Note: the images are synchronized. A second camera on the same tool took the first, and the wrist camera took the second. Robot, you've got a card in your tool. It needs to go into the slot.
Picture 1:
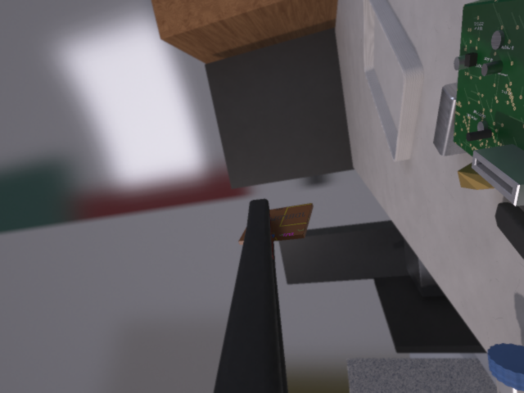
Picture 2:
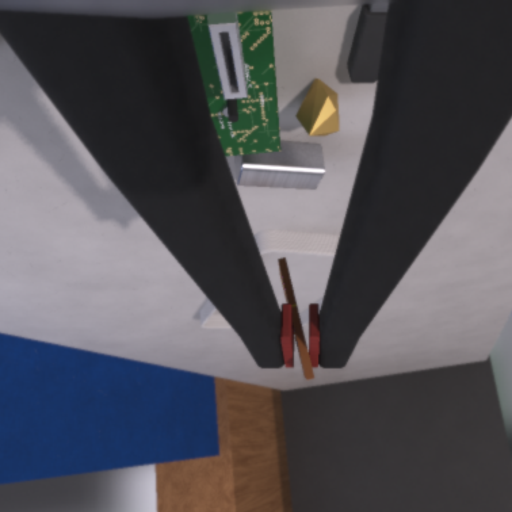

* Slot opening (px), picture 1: (491, 175)
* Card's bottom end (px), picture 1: (308, 219)
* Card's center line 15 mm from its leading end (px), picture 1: (278, 223)
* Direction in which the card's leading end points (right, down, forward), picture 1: [0.88, -0.16, -0.44]
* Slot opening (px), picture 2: (229, 65)
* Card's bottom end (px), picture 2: (282, 267)
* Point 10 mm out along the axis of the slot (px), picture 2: (232, 92)
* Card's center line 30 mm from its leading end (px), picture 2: (307, 370)
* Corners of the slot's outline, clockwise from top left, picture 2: (219, 33), (228, 32), (239, 93), (231, 93)
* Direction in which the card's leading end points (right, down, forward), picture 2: [-0.23, -0.97, 0.07]
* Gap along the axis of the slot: 70 mm
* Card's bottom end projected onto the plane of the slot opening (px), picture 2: (260, 63)
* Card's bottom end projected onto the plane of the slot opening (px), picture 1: (488, 197)

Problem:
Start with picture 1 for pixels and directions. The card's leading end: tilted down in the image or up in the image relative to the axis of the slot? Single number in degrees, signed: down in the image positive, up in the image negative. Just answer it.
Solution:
-1

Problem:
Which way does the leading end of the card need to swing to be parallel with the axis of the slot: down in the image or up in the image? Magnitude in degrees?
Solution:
Down, 1°

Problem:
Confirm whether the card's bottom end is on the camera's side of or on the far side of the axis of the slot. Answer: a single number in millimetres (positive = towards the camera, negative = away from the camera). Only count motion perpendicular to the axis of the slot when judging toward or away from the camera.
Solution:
-5

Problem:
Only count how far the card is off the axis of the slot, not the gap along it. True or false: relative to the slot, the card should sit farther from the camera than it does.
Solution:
False

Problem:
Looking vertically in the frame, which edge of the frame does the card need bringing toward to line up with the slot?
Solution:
The top edge

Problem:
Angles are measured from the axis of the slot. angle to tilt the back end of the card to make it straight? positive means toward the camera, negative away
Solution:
+12°

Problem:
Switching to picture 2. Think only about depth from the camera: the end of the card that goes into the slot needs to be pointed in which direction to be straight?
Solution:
Away from the camera
